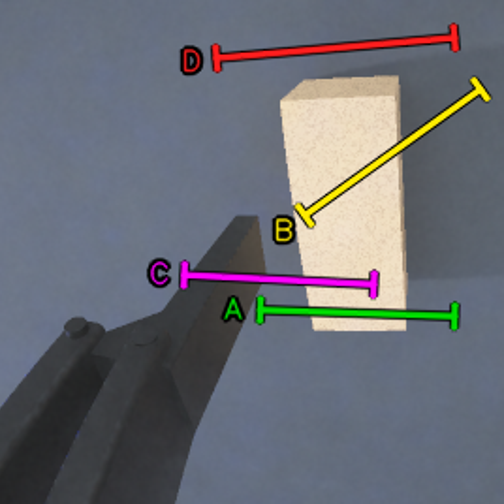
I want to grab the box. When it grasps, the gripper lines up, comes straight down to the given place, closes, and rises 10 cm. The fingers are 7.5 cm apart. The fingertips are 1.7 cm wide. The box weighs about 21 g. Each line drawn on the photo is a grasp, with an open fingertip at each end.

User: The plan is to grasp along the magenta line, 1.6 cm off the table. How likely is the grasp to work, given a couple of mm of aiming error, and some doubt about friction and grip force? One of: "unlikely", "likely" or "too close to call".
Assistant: unlikely
